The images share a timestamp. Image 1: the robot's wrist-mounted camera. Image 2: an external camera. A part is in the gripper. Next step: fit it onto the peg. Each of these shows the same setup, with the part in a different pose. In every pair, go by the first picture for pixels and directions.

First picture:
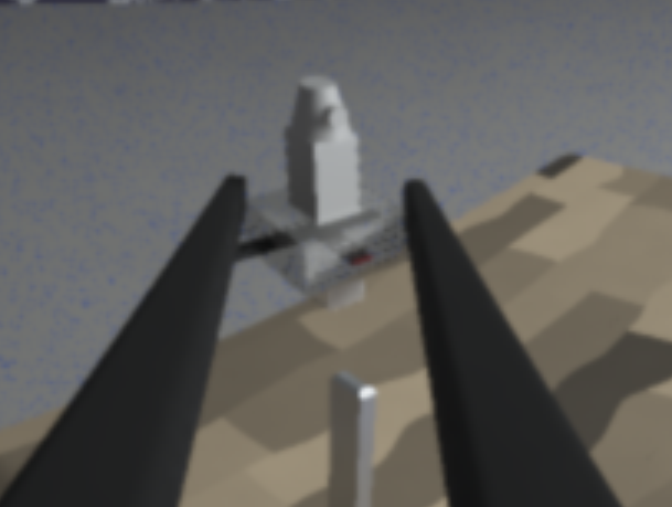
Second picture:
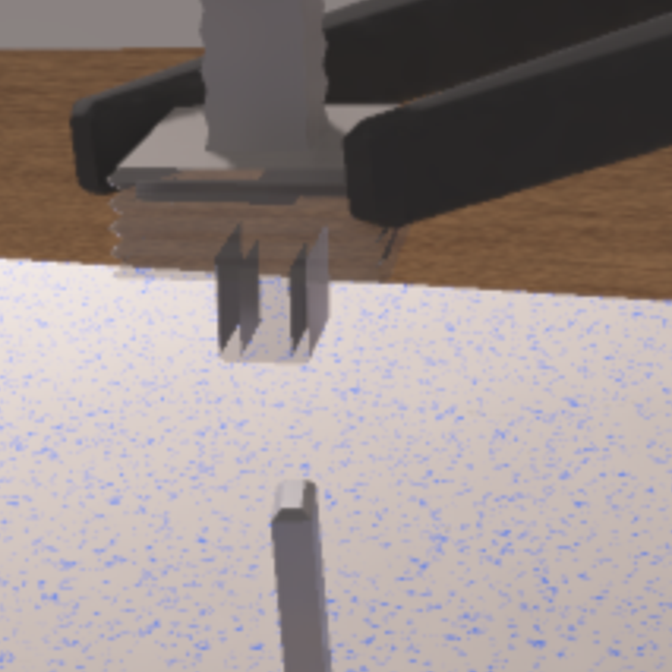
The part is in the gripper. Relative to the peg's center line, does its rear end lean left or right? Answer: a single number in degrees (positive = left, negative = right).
3
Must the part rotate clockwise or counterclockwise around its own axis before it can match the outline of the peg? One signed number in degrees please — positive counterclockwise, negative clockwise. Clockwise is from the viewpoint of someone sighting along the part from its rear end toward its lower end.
6
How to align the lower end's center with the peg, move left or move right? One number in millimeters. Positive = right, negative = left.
5.2
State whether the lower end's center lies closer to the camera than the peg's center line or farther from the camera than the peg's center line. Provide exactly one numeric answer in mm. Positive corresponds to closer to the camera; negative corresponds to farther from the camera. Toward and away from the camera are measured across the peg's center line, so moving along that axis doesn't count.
-5.8
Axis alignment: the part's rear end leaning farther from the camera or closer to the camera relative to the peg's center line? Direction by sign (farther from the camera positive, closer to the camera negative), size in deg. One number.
-1
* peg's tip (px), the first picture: (353, 380)

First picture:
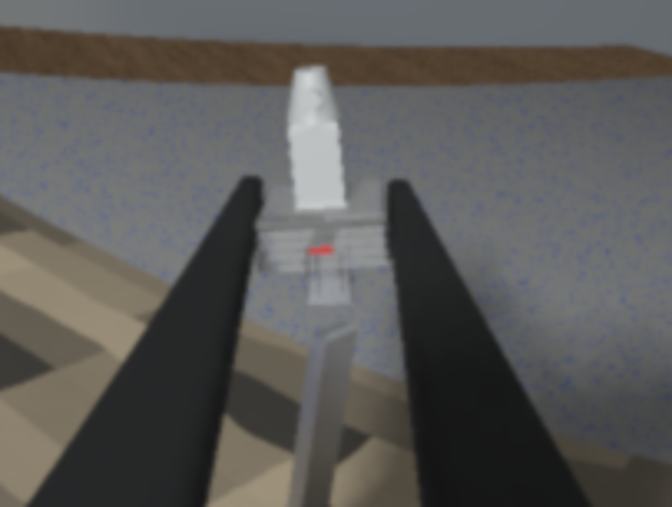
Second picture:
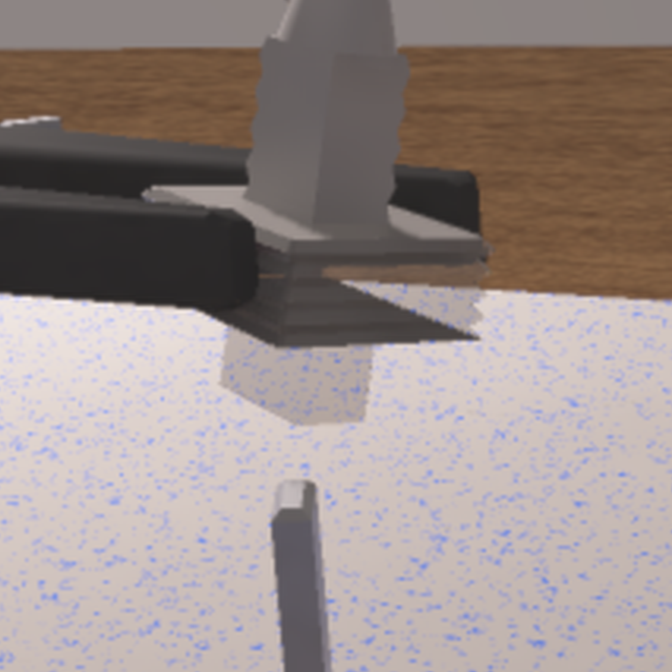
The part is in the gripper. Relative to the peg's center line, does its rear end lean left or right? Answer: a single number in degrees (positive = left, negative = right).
12
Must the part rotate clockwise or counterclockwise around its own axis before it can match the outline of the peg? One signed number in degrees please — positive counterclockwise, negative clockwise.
-39
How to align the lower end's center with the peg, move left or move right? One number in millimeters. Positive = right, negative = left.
1.6
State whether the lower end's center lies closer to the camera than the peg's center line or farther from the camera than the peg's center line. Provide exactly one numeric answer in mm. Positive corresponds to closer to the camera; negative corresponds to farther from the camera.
1.5
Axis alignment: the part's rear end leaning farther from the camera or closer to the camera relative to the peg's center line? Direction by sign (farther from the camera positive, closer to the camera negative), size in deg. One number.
4
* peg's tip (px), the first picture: (335, 327)

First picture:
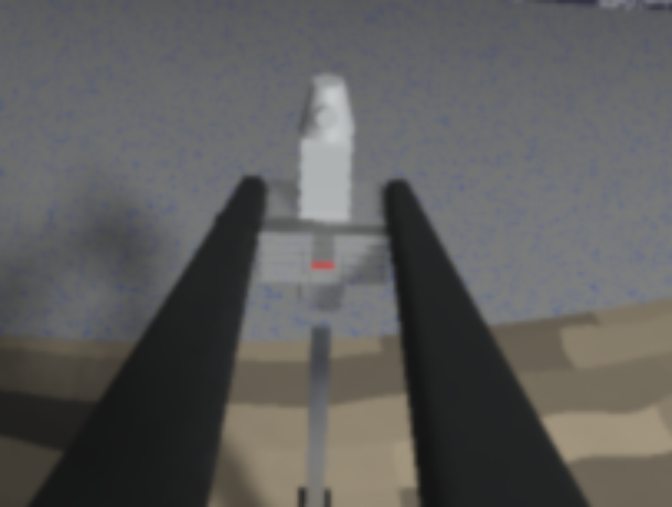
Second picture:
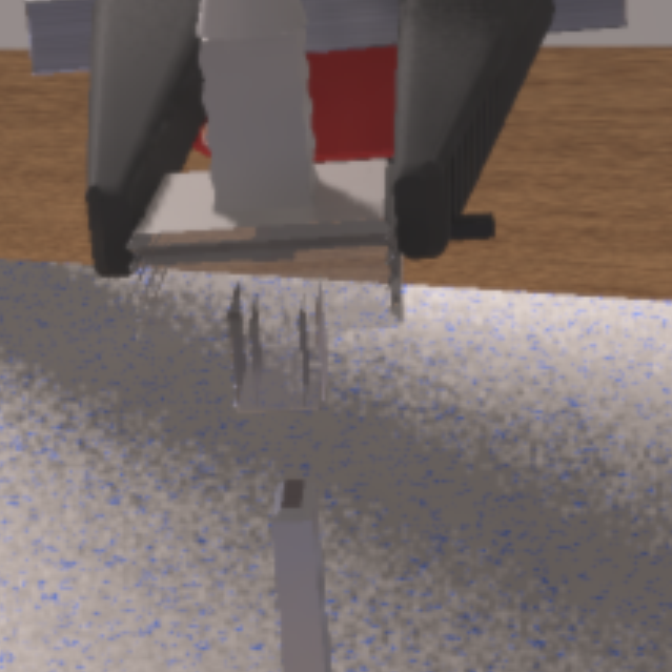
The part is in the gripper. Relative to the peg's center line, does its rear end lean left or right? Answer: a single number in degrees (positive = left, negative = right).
0
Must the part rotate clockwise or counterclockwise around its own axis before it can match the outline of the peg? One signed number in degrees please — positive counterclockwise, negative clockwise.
0
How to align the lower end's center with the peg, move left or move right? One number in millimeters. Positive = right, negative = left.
0.0
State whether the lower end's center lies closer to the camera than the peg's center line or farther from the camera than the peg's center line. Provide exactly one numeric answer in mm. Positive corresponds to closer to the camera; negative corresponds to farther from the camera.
0.0
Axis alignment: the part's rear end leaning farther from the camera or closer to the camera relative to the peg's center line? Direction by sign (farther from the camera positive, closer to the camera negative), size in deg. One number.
0
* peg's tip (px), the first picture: (320, 335)
